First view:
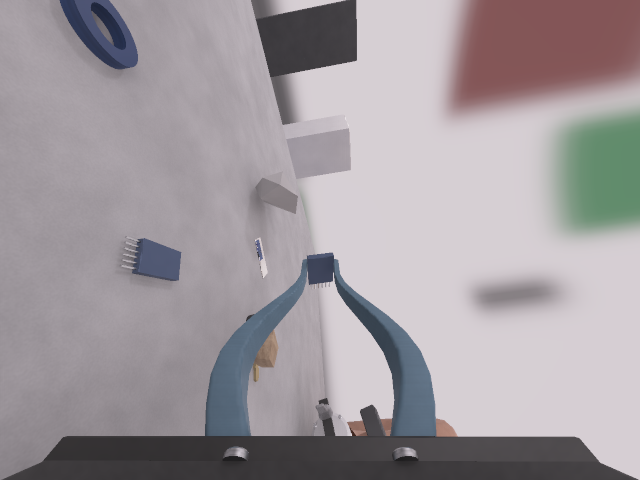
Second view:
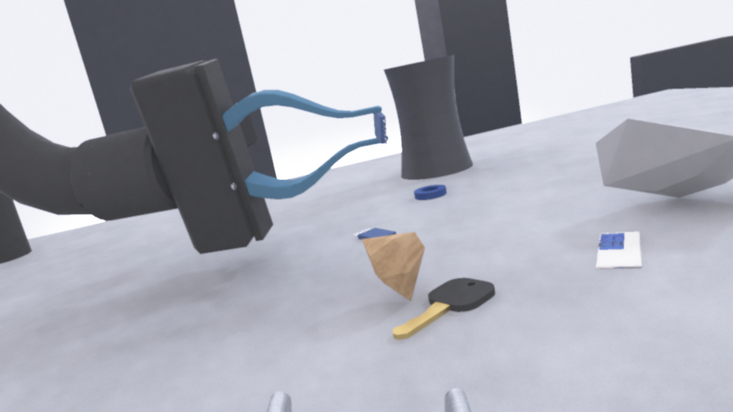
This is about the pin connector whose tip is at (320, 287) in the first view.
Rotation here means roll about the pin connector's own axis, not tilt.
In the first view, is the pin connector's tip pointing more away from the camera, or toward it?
Away
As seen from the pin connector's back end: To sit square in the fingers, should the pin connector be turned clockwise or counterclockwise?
Clockwise
